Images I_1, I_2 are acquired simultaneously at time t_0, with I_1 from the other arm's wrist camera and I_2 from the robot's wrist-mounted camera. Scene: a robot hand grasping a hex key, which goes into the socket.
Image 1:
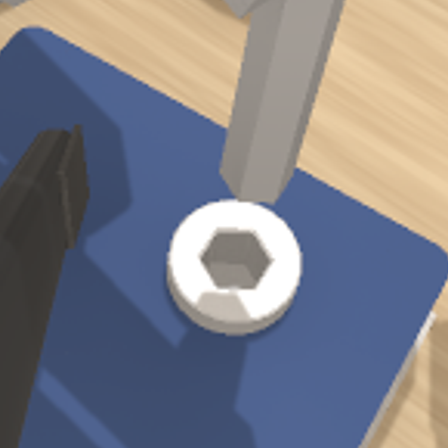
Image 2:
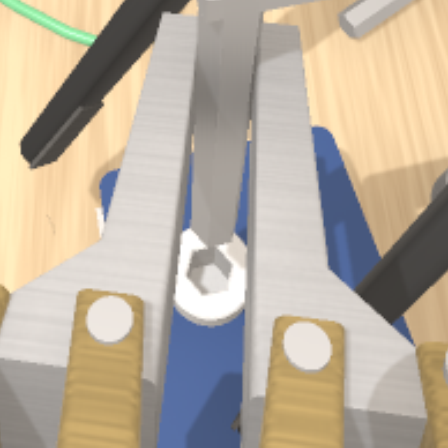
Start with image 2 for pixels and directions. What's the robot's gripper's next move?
It's lined up and straight, so push it straight in.
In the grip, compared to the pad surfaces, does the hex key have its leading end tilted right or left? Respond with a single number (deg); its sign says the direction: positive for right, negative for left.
-0.3
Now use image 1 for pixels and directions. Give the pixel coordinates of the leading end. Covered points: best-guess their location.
(255, 176)
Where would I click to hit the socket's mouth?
(235, 258)
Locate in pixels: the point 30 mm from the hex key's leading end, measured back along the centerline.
(287, 47)
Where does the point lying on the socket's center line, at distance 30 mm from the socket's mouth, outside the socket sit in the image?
(260, 159)
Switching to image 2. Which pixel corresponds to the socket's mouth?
(209, 269)
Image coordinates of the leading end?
(214, 224)
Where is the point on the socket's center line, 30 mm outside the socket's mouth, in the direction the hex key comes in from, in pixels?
(214, 214)
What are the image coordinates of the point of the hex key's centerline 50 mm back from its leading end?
(224, 100)
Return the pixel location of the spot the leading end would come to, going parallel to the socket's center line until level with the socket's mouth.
(209, 269)
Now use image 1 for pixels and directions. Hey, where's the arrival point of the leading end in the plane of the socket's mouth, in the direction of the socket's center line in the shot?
(235, 258)
